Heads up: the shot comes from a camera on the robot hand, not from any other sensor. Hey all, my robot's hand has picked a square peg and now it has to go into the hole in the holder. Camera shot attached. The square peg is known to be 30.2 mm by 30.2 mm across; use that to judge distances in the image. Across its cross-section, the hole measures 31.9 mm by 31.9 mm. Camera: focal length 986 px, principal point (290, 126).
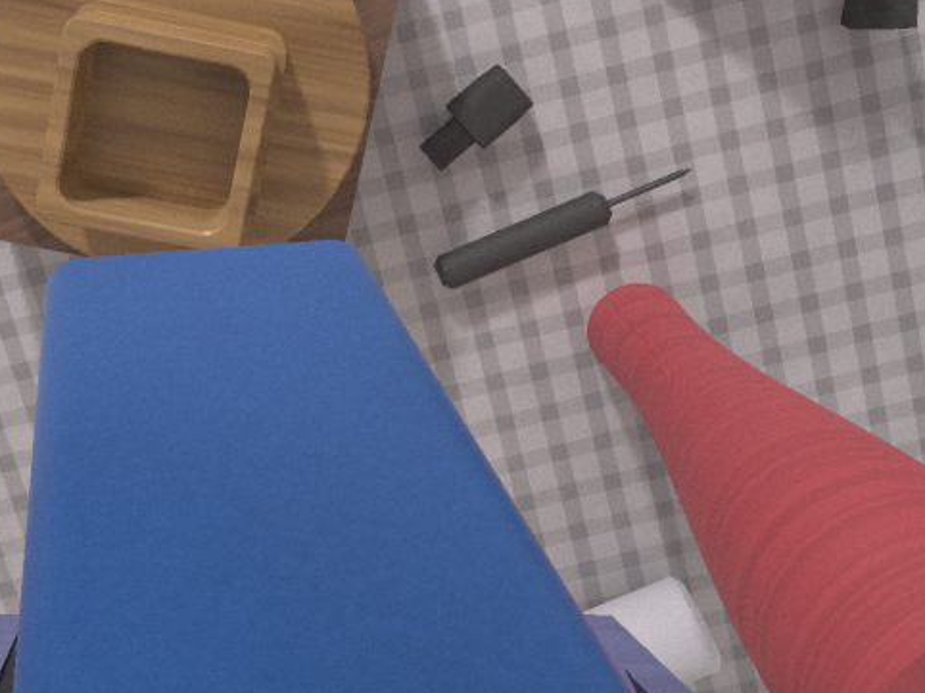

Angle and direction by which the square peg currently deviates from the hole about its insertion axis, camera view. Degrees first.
11° counterclockwise

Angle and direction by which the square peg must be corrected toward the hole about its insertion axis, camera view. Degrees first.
11° clockwise

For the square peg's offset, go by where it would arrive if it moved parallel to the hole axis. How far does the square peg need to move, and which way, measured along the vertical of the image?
7.5 mm toward the top

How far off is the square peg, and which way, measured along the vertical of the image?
7.5 mm toward the bottom

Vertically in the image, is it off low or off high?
Low

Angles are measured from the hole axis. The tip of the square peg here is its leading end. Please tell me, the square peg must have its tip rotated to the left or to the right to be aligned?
To the right.

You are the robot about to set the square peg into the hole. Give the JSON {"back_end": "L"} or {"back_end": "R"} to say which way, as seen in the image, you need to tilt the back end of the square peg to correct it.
{"back_end": "L"}

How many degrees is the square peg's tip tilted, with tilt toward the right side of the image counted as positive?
-11°

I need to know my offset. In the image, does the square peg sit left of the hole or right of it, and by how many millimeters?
Right of it, 17.7 mm

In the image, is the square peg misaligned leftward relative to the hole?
No

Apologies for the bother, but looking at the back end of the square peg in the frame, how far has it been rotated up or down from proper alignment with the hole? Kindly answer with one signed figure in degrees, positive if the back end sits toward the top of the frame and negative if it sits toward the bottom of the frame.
-7°
